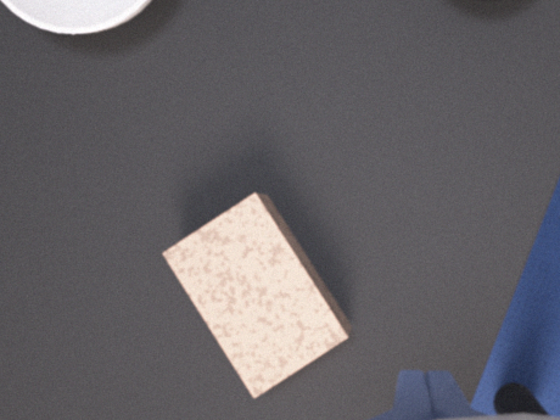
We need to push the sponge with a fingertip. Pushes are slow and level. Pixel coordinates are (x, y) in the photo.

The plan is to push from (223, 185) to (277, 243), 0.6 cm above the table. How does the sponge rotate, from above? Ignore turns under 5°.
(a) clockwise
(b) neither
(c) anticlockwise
a
